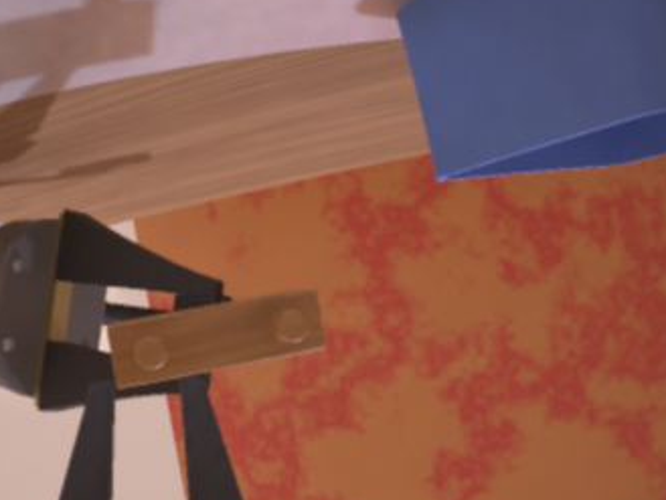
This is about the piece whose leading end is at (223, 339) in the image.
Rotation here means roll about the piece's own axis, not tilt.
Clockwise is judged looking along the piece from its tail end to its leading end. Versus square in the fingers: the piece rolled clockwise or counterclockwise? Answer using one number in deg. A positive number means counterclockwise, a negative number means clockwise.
-19

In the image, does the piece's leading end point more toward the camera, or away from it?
toward
